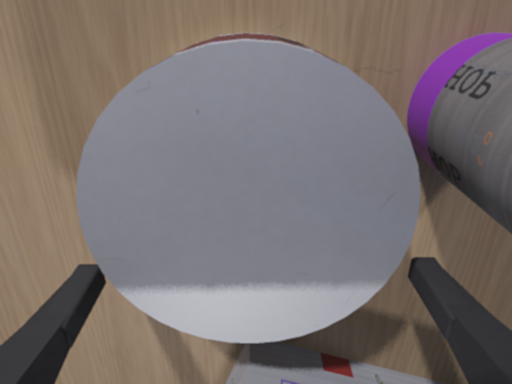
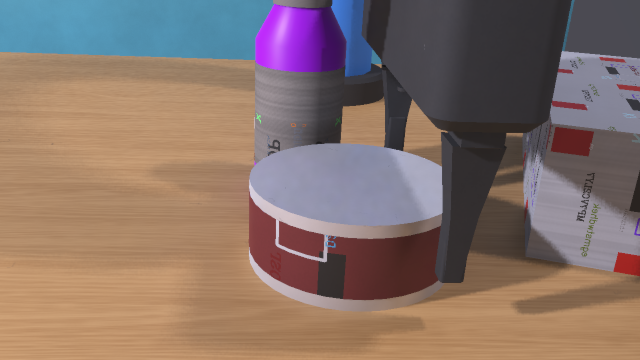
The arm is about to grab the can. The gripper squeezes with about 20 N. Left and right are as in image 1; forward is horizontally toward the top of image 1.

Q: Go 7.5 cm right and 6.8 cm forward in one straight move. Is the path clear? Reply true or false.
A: false
